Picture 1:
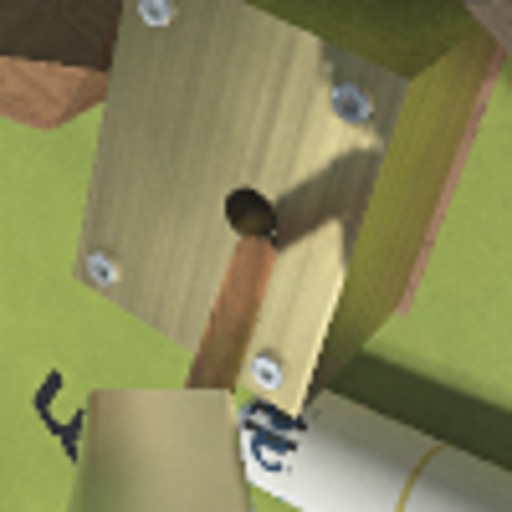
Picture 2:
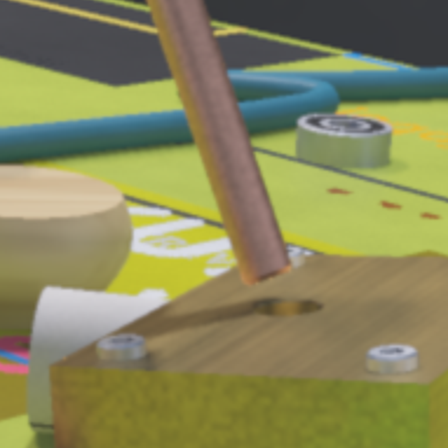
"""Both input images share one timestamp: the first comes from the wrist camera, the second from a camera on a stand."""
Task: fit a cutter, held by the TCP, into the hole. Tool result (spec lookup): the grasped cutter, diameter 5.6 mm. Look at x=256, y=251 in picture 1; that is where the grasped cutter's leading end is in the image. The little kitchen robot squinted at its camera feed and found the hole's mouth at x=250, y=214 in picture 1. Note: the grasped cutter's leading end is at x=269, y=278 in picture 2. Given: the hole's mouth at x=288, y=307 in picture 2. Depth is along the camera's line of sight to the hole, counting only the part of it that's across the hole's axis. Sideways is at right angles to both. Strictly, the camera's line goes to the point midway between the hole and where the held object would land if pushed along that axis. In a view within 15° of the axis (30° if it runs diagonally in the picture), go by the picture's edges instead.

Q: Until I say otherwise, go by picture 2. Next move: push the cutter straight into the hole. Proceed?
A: Not yet. Tilt the cutter's back end 16° right and 12° toward the camera, pivoting on its leading end. Shift the cutter 1.8 mm right and 3.8 mm toward the camera. Then guide it straight in.
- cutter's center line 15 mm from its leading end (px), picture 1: x=228, y=331
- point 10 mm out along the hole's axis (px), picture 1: x=208, y=247
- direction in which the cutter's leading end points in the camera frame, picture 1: [0.28, -0.52, 0.80]
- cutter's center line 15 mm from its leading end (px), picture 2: x=223, y=143
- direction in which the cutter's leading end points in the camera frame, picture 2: [0.33, 0.93, 0.14]
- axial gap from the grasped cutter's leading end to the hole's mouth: 2.4 mm
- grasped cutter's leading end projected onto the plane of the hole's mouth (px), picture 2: x=270, y=300
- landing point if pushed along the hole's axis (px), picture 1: x=265, y=243
